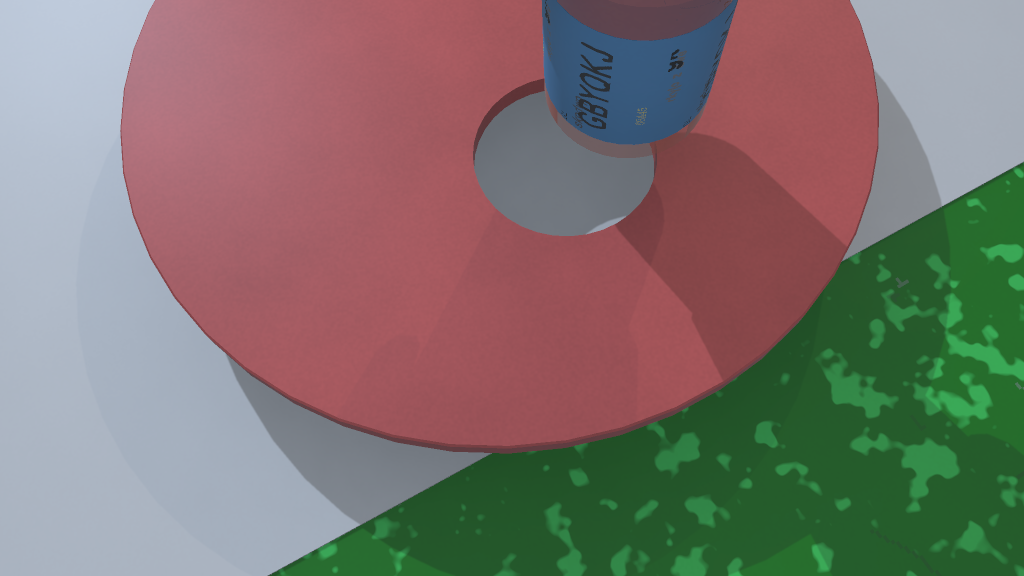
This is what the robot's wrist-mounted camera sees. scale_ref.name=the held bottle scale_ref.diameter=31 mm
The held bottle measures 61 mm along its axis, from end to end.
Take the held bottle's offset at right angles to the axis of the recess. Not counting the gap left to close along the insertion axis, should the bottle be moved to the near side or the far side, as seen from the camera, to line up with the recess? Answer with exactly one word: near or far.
near
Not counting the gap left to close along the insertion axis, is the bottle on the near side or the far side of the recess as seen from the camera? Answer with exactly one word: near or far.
far
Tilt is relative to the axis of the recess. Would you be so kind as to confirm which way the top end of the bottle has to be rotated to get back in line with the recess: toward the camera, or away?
Away
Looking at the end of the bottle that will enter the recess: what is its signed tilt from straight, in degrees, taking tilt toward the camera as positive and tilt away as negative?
-3.6°
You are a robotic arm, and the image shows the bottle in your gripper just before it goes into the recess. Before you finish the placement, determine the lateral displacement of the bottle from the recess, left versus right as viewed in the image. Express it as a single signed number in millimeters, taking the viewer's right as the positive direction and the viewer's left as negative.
+10.4 mm
